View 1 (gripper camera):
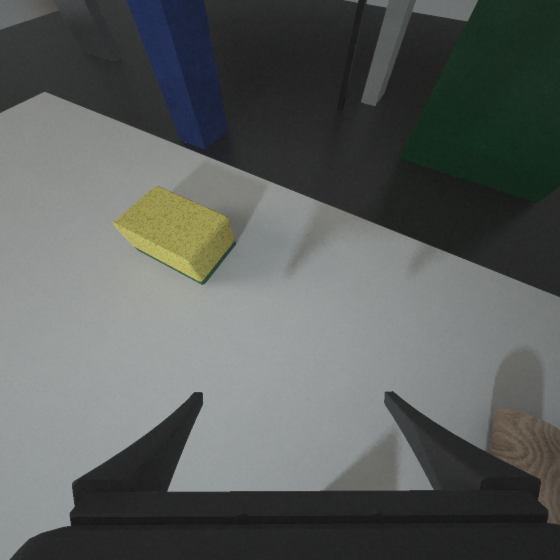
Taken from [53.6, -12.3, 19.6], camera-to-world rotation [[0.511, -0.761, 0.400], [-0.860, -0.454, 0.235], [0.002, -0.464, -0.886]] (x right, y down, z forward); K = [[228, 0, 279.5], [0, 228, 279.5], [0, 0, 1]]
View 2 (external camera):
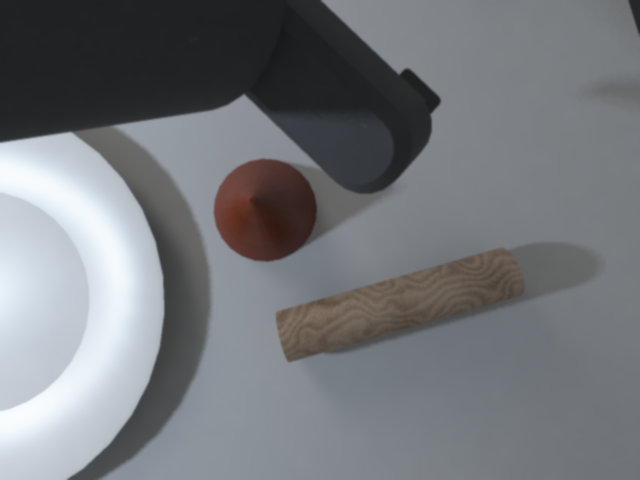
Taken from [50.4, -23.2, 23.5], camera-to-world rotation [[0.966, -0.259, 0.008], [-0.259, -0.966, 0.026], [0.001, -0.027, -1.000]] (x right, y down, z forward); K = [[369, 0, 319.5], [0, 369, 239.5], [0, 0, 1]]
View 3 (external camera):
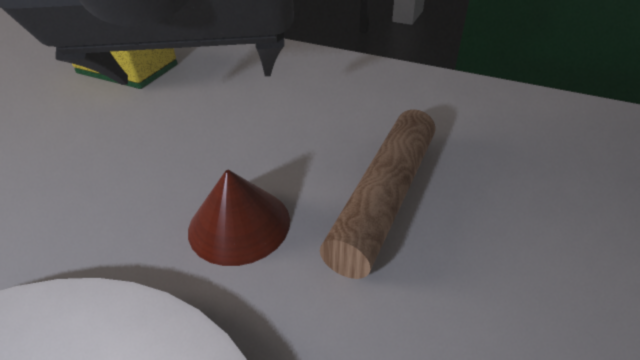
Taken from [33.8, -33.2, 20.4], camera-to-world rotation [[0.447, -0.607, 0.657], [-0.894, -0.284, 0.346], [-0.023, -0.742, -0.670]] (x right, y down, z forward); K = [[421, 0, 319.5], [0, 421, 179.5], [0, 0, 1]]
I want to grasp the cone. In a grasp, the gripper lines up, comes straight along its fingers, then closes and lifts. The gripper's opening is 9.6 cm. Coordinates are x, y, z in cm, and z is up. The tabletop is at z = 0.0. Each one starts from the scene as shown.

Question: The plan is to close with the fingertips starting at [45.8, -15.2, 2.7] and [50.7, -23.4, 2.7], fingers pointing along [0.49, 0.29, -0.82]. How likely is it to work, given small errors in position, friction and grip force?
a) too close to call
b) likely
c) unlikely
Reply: a

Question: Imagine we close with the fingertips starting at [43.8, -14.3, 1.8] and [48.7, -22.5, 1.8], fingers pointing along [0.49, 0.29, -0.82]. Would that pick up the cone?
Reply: No.
